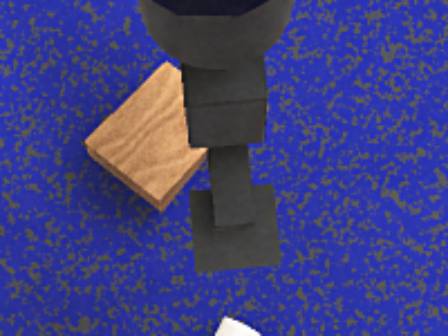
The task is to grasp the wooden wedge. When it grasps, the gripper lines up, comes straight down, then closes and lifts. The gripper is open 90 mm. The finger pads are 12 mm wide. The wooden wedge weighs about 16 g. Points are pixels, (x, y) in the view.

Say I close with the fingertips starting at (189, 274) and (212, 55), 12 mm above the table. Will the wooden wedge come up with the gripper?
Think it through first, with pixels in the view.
Way in: clear.
The fingers overlap it by 6 mm from their tips.
They meet a corner or a slope.
That's too steep for friction to hold.
Answer: No.
